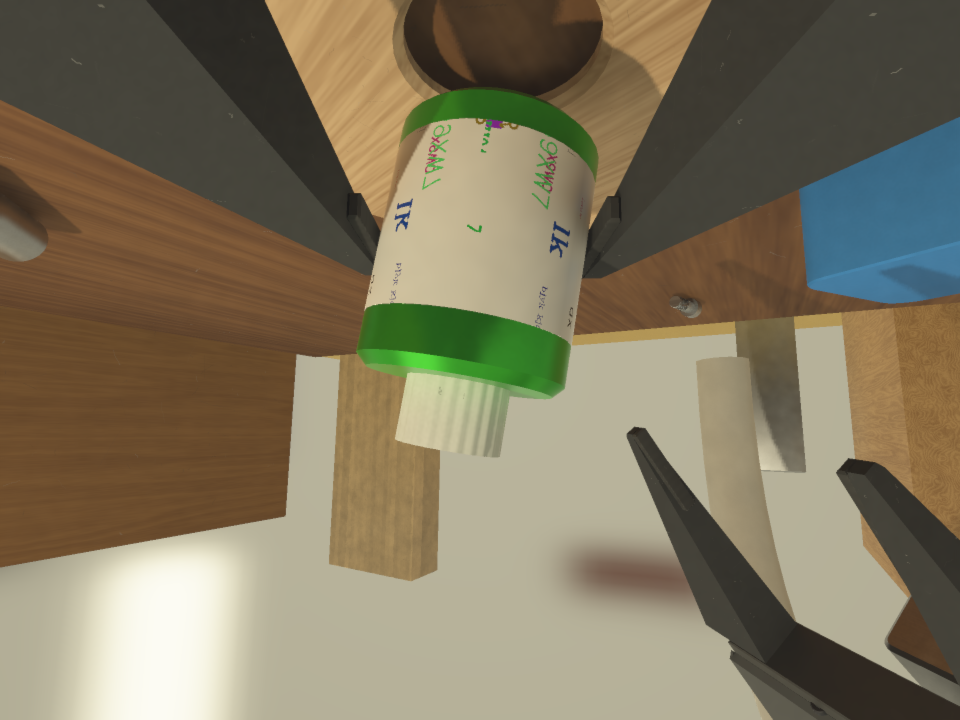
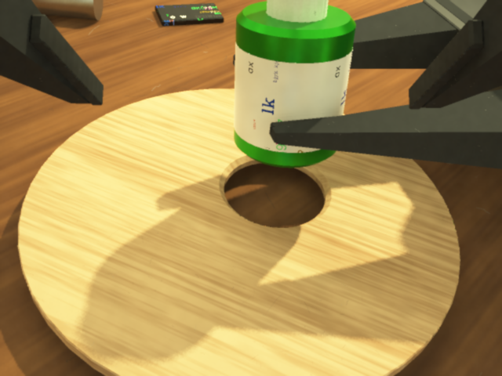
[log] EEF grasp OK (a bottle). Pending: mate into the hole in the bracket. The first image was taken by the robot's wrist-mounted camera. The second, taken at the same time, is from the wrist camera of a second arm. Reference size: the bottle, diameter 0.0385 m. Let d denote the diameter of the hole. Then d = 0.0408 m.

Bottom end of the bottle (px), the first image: (501, 147)
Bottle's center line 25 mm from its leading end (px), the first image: (479, 268)
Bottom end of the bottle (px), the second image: (285, 143)
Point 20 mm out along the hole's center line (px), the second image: (282, 147)

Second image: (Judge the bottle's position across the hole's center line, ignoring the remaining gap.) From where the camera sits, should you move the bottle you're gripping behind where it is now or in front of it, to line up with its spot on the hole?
In front

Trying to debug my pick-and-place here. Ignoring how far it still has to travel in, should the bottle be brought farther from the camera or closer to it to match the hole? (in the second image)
Closer

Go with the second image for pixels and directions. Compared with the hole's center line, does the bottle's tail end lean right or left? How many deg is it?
4.2° left
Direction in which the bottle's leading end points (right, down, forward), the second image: [-0.04, 0.83, 0.56]
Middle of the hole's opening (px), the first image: (502, 55)

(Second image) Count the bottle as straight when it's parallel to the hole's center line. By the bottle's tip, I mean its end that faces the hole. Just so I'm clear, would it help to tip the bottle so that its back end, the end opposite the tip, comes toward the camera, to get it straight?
Yes

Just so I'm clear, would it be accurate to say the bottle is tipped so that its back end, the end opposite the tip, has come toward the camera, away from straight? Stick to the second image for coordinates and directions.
No
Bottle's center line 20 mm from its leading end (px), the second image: (289, 93)

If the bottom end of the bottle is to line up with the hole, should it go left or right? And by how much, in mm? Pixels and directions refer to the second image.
1.2 mm left
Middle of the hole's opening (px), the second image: (275, 187)
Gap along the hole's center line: 21.3 mm
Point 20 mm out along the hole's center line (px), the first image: (501, 145)
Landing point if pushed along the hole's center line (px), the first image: (501, 51)
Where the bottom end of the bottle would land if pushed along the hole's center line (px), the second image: (278, 186)
